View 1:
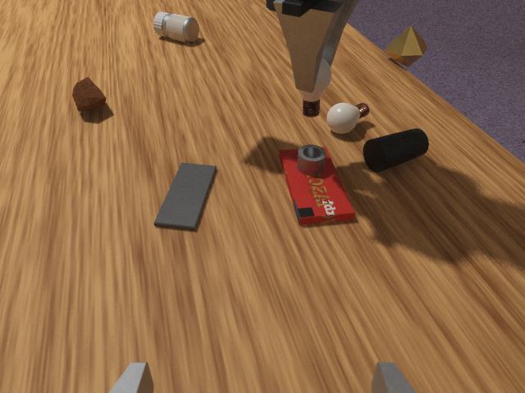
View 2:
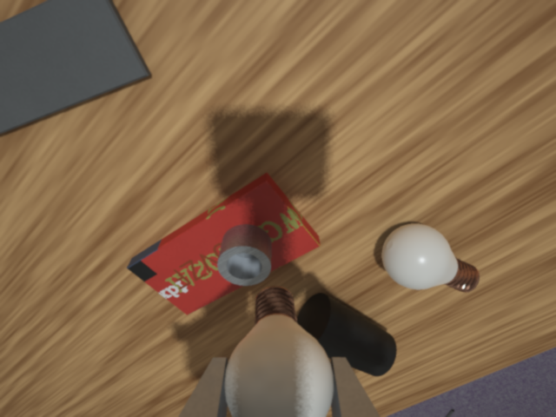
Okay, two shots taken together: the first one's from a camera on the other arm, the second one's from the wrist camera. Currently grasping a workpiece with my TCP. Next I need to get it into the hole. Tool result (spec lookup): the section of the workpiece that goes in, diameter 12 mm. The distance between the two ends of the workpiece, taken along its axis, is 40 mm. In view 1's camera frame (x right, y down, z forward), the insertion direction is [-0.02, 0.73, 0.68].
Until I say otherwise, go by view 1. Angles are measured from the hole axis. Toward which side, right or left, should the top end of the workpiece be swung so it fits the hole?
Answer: right

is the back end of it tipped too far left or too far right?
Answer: left

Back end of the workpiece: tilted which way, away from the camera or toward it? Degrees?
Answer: Away from the camera, 4.7°

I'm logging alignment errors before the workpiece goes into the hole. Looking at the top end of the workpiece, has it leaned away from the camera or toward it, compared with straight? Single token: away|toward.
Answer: away

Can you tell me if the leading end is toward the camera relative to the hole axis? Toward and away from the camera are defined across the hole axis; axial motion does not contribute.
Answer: no

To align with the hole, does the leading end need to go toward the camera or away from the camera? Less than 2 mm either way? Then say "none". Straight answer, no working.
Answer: toward

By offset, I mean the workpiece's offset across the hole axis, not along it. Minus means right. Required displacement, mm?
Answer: -4.1 mm
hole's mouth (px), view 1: (312, 152)
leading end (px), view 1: (311, 113)
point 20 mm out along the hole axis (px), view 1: (315, 128)
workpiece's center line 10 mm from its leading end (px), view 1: (311, 100)
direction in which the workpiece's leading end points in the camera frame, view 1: [0.05, 0.79, 0.61]
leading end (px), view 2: (274, 300)
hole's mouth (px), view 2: (244, 266)
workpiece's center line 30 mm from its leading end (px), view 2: (279, 392)
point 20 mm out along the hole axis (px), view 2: (239, 309)
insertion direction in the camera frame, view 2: [0.00, -0.56, 0.83]
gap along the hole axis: 23.0 mm
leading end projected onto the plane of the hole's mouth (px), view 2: (275, 250)
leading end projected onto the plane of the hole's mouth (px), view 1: (307, 141)

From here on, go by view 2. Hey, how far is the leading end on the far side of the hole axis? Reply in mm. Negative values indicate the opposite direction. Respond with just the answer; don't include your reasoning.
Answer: -8.9
